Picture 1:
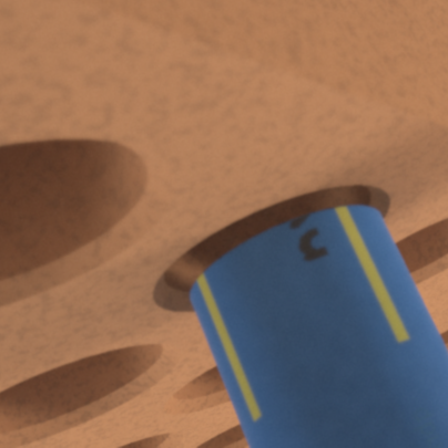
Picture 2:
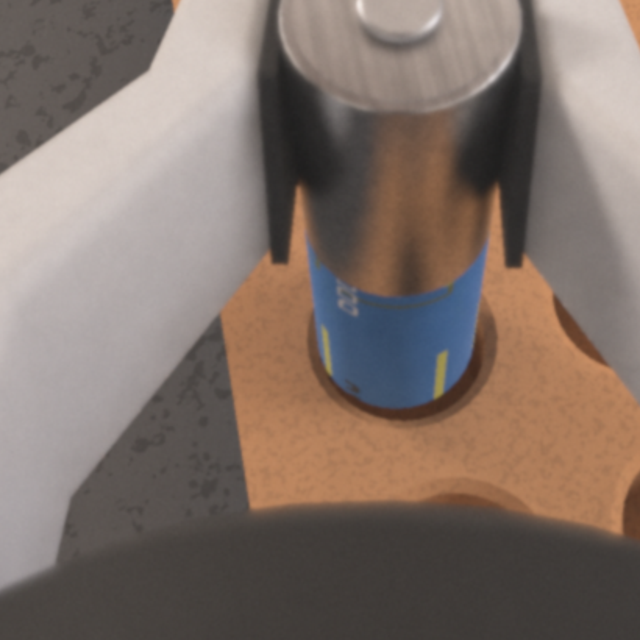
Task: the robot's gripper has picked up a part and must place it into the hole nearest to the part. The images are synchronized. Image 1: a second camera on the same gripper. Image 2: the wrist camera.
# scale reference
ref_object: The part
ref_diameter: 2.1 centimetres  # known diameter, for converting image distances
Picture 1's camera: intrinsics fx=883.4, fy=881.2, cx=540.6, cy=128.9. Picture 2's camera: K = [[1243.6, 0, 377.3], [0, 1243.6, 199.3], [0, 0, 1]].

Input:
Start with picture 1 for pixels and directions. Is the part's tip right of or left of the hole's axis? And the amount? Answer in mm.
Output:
0.8 mm right
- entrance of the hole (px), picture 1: (278, 250)
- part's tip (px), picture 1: (288, 255)
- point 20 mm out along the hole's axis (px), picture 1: (355, 423)
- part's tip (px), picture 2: (395, 335)
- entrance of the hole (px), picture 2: (402, 337)
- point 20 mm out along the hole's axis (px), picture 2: (403, 271)
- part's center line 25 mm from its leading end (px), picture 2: (396, 250)
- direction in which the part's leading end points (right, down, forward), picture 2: [0.01, 0.50, 0.87]
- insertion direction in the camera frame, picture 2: [0.01, 0.50, 0.87]
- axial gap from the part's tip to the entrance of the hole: 1.1 mm
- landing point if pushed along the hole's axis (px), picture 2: (395, 338)
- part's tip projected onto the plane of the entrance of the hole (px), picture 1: (284, 246)
